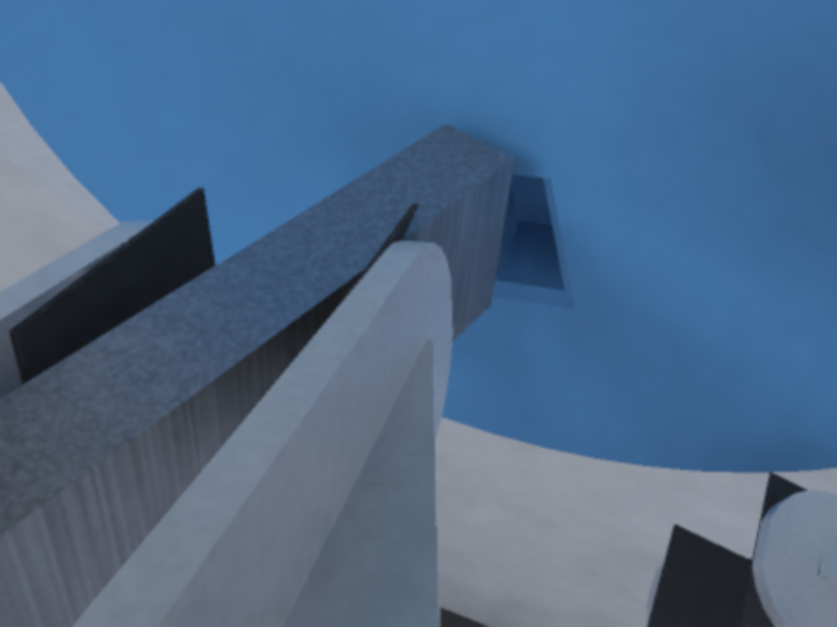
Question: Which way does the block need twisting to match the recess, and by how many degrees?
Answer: Counterclockwise, 10°
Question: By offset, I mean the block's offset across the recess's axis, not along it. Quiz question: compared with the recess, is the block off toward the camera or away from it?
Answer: Toward it
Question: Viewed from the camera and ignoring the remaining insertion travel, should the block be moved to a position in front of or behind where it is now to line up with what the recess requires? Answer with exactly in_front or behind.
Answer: behind
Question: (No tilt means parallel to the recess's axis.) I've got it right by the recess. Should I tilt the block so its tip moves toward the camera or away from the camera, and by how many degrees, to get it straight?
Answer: Tip toward the camera, 11°
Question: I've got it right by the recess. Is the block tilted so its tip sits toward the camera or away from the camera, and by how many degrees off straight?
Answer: Tip away from the camera, 11°
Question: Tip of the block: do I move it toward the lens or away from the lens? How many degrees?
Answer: Toward the lens, 11°
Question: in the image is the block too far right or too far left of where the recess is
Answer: too far left
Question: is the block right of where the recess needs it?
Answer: no
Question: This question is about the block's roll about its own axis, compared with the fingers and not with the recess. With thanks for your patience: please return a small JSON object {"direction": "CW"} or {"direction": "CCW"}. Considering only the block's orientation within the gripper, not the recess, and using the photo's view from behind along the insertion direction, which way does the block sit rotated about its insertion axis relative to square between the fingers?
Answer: {"direction": "CW"}
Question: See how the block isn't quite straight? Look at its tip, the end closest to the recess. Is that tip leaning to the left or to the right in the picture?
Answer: Right
